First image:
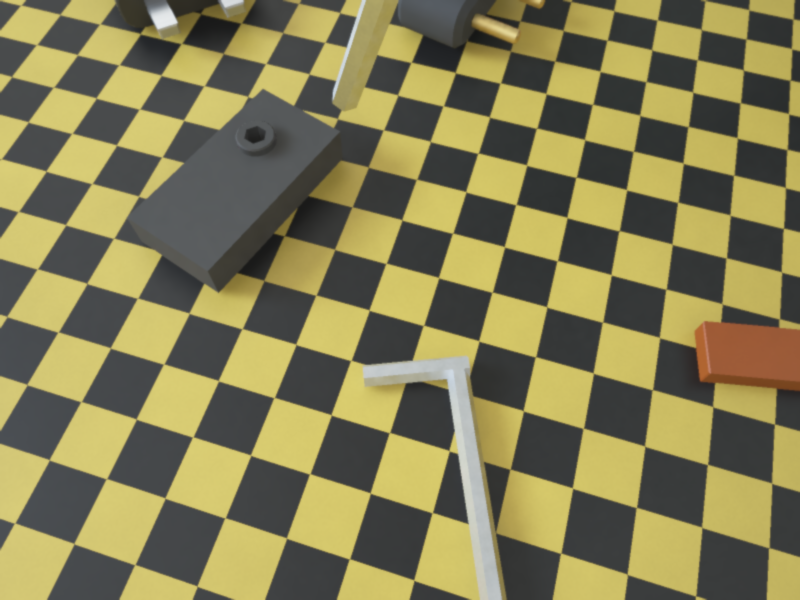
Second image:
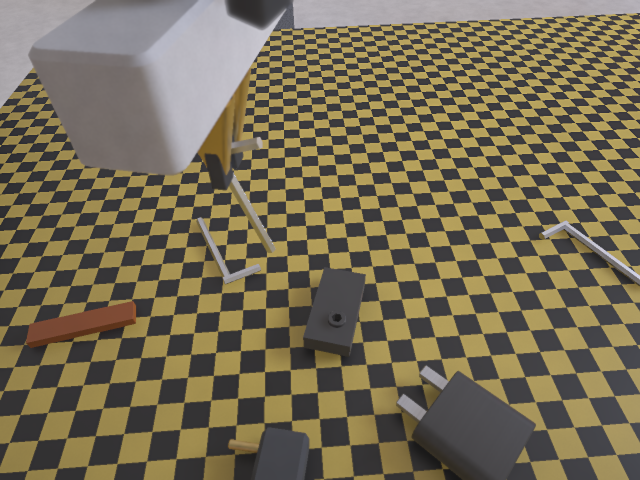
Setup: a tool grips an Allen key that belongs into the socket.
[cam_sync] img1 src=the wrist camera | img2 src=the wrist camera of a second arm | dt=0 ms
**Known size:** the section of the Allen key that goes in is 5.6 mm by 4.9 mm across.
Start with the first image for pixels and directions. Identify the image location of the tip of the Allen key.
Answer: (344, 100)
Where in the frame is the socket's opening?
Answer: (255, 134)
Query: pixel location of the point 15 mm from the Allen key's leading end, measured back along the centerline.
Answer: (361, 53)
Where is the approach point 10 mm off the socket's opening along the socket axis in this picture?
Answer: (248, 108)
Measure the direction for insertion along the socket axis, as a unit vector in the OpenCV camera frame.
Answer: [-0.01, 0.45, 0.89]
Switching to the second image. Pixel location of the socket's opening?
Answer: (336, 317)
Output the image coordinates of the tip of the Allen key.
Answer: (271, 250)
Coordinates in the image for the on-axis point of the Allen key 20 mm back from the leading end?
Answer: (256, 224)
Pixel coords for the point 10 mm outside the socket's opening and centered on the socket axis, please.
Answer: (337, 307)
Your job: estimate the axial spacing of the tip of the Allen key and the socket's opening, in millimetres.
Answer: 42.8
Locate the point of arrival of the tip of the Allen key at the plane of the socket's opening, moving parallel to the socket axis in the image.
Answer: (277, 296)
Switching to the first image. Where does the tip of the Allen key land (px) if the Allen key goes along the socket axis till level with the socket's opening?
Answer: (354, 221)
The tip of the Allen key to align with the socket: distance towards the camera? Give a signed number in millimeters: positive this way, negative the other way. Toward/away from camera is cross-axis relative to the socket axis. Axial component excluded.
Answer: -33.6
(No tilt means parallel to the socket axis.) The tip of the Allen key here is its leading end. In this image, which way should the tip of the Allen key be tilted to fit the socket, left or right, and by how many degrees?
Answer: Right, 13 degrees
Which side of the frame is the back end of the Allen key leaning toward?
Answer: Right
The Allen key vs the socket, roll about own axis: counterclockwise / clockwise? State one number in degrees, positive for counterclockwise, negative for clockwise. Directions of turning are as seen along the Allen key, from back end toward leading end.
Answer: +3
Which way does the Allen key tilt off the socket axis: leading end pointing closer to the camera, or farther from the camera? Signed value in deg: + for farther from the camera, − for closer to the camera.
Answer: +13
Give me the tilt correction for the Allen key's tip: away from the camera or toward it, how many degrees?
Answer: Toward the camera, 13°
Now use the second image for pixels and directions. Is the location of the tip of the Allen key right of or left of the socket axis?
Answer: Left
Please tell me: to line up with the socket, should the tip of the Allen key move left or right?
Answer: Right
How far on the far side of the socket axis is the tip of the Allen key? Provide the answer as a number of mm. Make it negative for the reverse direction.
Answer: +18.9
